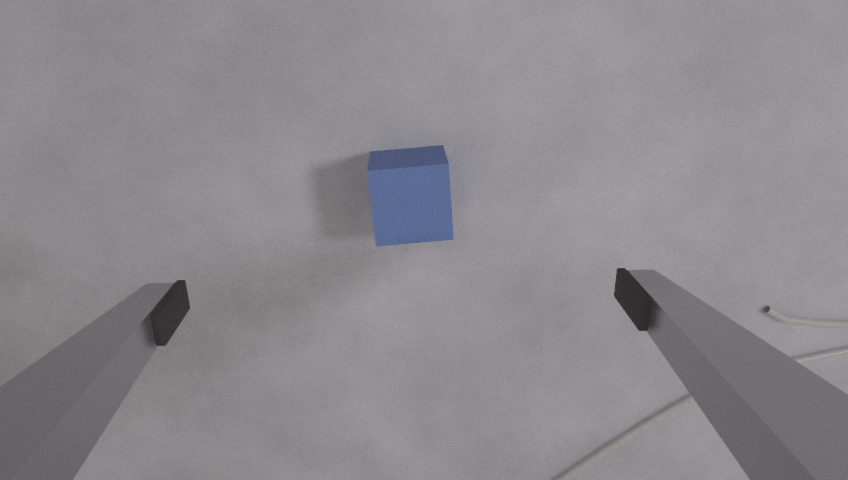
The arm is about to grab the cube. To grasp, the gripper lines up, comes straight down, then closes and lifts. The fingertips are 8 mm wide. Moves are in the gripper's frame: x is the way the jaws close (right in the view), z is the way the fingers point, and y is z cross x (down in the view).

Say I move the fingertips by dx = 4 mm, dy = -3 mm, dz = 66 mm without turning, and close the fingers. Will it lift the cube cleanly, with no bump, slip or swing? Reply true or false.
true

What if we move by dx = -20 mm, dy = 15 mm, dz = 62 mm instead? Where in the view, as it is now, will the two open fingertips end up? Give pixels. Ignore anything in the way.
(193, 253) and (498, 245)

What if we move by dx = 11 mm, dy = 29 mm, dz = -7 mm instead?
(240, 406) and (652, 392)
